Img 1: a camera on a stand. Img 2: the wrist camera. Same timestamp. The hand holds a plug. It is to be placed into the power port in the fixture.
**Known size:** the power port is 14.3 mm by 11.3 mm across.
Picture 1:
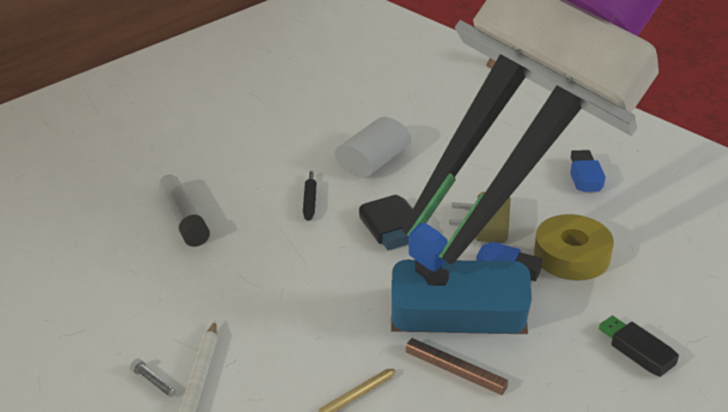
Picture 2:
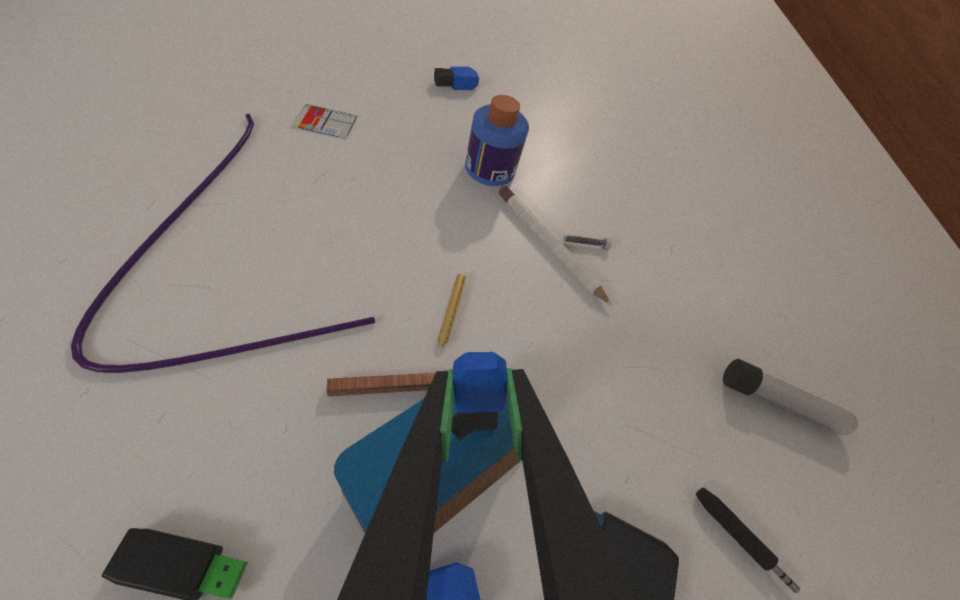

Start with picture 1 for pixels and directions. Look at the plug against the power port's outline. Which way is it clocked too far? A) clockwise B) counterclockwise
A
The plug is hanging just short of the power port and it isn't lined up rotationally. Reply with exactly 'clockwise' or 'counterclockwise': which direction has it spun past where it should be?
clockwise
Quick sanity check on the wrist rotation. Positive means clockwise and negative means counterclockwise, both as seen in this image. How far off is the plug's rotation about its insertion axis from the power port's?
38°
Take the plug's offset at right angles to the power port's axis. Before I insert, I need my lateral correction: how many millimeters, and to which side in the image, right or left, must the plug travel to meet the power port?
6 mm, right
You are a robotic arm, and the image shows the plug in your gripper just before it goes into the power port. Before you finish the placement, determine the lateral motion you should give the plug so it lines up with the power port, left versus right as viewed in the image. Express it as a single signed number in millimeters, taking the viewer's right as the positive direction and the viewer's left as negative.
+6 mm
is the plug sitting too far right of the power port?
no
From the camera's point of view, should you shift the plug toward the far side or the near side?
The near side
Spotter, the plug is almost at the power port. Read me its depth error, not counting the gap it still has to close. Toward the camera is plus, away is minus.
-4 mm
